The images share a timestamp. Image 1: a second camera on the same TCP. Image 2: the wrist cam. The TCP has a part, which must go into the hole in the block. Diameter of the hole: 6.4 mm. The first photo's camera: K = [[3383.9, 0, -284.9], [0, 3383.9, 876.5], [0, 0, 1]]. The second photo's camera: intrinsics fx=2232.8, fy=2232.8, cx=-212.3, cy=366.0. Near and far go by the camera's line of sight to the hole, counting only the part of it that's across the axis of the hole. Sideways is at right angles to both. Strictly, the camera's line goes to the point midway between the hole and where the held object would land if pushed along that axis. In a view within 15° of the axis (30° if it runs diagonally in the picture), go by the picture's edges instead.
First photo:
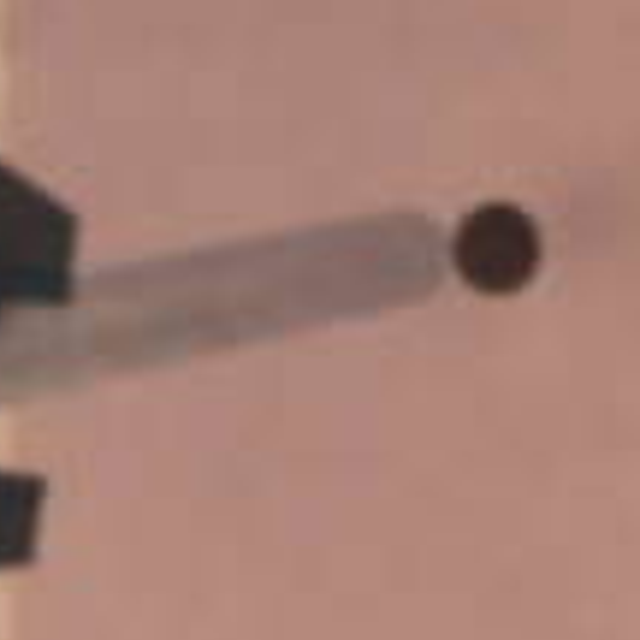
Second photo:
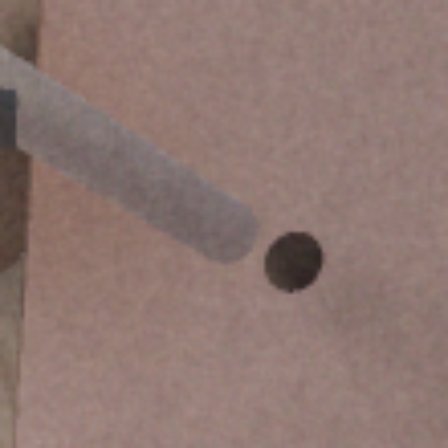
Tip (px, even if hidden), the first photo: [409, 255]
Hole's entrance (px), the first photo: [496, 249]
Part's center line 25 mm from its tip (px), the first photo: [235, 295]
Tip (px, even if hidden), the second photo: [231, 234]
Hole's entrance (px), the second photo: [293, 261]
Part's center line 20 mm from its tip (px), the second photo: [143, 180]
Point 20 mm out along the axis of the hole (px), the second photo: [214, 213]
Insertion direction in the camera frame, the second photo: [0.56, 0.19, 0.81]
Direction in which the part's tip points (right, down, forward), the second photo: [0.55, 0.20, 0.81]
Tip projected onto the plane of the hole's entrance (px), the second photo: [291, 270]
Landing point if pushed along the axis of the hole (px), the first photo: [499, 234]

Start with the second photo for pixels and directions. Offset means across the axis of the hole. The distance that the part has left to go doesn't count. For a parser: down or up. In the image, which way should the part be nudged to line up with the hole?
up

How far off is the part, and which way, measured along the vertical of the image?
0.9 mm toward the bottom

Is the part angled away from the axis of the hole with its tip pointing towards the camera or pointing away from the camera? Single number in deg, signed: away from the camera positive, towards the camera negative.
0
